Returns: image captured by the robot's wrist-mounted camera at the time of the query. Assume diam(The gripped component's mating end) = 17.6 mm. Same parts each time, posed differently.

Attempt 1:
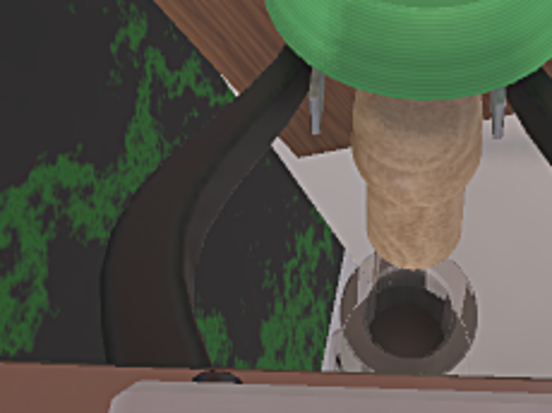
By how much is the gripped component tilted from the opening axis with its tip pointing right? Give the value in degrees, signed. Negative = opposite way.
+2

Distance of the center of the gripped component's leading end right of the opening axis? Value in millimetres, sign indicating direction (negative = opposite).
-0.8

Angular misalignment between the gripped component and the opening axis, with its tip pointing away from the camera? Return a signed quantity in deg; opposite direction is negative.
-5

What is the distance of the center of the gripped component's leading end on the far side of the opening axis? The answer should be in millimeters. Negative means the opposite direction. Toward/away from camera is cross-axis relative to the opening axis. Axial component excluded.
+2.1

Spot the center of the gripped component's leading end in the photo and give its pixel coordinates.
(413, 226)

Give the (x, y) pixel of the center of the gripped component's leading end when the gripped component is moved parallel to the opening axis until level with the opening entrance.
(406, 298)

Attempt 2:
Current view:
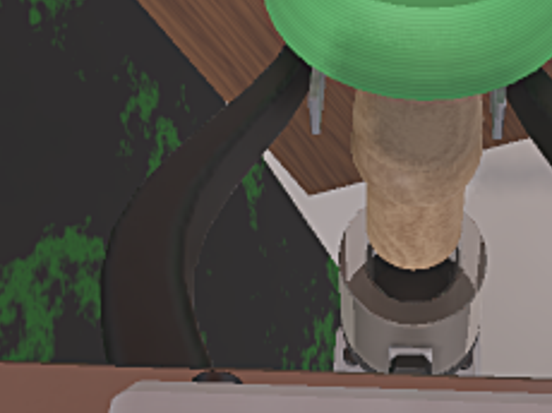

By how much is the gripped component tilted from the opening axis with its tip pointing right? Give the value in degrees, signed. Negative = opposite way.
0

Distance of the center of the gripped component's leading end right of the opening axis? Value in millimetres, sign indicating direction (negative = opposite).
0.0

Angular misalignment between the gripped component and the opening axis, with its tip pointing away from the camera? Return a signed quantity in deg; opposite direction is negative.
0

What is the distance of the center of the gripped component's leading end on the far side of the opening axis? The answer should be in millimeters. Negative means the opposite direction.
0.0

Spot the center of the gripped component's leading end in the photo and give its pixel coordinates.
(413, 226)

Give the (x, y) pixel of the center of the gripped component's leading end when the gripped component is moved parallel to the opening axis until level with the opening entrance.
(412, 253)

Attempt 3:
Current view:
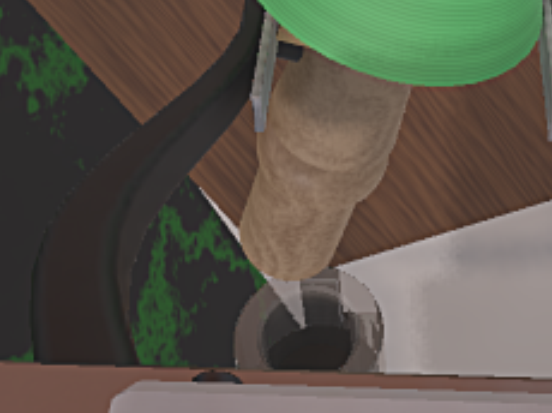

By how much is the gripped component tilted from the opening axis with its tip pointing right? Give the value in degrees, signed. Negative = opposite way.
-18

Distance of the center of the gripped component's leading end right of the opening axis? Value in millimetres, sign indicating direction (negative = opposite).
-1.6

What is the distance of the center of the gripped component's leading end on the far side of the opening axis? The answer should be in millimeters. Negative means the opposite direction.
+4.4

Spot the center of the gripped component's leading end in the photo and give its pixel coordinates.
(286, 238)

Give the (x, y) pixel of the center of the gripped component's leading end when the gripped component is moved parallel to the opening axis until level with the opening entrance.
(297, 312)

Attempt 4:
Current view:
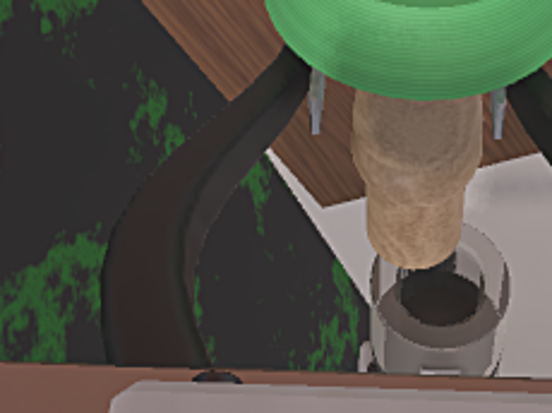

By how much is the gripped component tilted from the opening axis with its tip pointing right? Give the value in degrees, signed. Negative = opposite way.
0

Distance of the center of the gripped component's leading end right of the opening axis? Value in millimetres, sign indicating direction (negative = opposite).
-5.6

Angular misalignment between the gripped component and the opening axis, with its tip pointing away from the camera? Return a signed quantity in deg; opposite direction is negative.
0

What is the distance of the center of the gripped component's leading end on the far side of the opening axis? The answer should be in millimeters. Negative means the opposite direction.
-3.1

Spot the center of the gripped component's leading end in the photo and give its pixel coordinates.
(413, 226)

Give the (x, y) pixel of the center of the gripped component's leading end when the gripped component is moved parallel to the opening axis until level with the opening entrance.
(411, 292)

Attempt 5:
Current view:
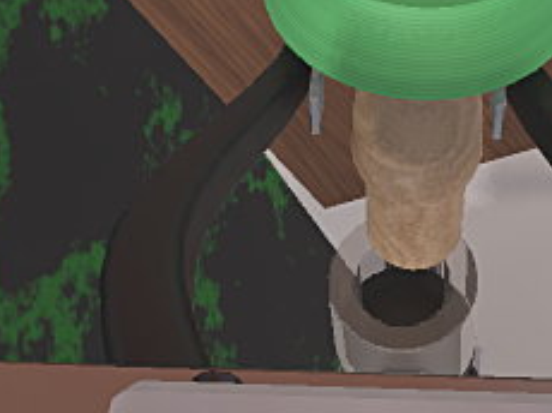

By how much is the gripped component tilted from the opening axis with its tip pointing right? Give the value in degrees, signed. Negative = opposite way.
-2

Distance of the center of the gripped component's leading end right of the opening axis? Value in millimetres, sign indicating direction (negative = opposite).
+2.4

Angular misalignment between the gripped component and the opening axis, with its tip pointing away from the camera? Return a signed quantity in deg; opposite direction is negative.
0

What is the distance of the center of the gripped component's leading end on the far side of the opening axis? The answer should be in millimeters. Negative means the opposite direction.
+3.7

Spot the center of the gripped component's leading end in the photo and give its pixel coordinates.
(413, 226)

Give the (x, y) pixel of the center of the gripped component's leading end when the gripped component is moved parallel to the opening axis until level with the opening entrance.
(414, 257)
